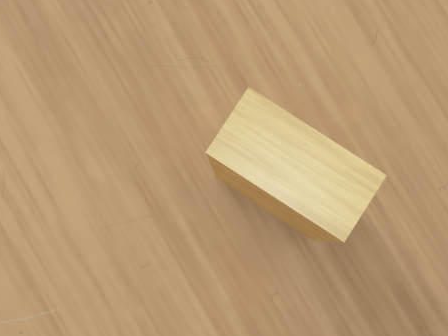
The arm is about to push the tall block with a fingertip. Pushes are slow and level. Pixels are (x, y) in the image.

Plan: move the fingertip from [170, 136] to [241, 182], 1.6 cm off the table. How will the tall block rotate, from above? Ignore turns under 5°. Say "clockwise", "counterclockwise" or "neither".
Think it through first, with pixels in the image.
In the image, it goes mostly right.
The center of mass is at [286, 177]. Projected to the push's height, it's at [281, 183].
The push's line passes below the center of mass.
Pushing right, below the center of mass, turns it counterclockwise.
Answer: counterclockwise
